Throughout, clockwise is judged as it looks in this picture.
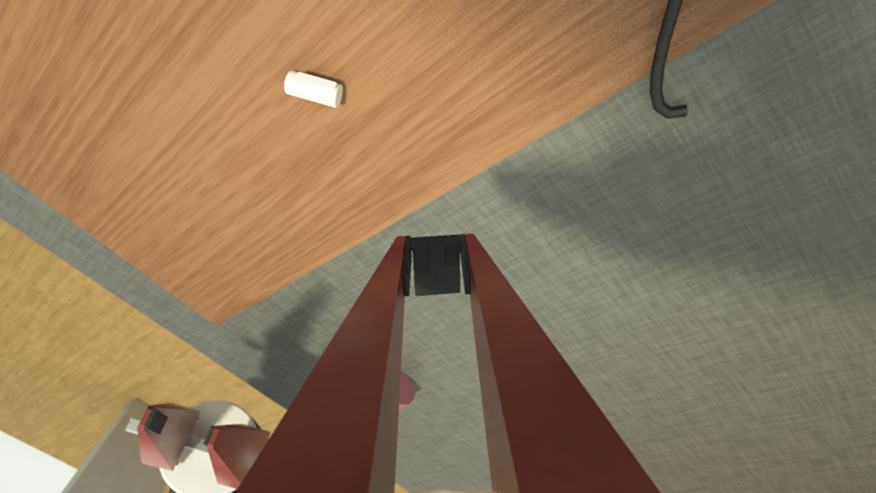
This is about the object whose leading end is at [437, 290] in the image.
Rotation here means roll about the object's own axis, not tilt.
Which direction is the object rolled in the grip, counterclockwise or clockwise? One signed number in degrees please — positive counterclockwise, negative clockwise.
5
